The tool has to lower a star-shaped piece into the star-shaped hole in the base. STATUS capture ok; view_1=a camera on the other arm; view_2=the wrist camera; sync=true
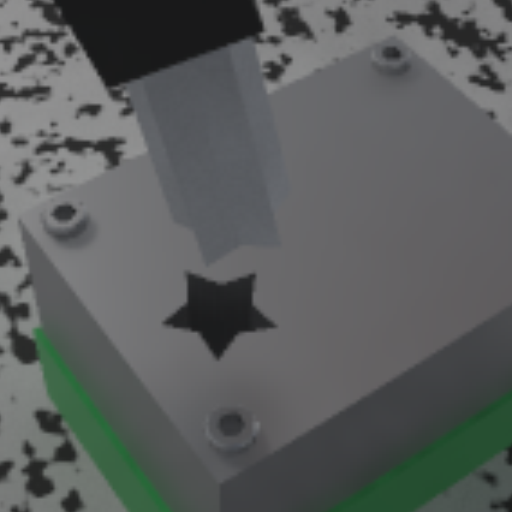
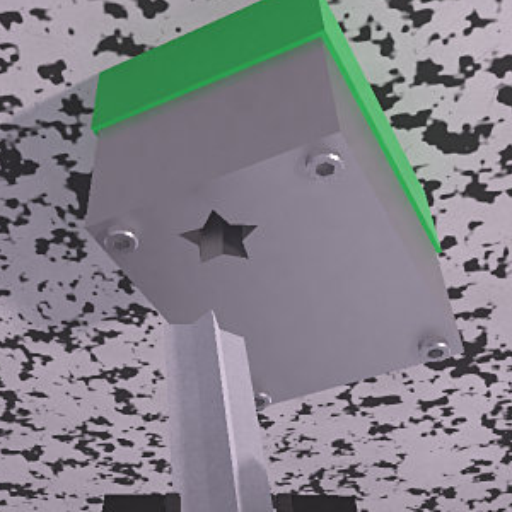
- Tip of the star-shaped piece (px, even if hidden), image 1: [236, 224]
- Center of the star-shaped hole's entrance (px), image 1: [219, 310]
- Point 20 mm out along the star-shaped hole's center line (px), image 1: [218, 217]
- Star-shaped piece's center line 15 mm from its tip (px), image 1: [209, 135]
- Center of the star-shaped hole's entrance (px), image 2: [219, 238]
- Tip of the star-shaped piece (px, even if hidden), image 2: [200, 338]
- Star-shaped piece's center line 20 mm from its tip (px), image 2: [209, 424]
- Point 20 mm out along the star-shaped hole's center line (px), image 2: [221, 319]
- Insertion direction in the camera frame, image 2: [0.03, -0.63, 0.78]
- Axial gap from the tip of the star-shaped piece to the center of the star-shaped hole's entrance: 0.0229 m
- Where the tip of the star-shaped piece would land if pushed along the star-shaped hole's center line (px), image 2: [200, 244]
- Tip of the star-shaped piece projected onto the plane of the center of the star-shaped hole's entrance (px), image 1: [235, 332]
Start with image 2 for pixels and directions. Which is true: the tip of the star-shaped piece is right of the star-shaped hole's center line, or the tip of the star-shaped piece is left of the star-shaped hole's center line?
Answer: Left
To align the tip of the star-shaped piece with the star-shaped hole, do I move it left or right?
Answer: Right
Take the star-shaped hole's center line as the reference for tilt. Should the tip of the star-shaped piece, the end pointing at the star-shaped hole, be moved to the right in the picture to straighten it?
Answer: Yes
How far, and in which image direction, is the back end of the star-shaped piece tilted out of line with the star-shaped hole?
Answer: 4° to the right
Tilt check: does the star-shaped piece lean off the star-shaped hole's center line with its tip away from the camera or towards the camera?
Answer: Away
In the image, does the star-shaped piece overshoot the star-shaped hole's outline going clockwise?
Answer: Yes.
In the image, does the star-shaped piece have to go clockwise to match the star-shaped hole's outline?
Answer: No.
